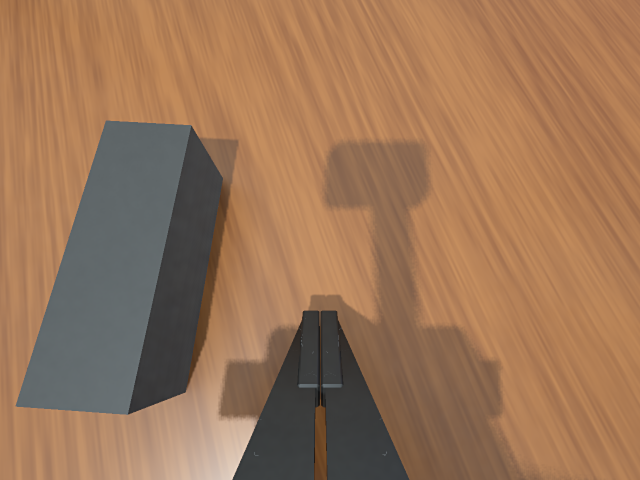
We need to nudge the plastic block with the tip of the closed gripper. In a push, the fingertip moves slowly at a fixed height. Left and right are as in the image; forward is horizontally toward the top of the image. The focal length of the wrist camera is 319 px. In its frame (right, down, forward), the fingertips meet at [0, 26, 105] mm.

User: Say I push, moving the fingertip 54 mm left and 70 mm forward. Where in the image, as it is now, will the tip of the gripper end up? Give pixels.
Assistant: [183, 136]

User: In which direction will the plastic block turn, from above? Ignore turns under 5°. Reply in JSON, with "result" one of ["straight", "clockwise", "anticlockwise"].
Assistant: {"result": "anticlockwise"}
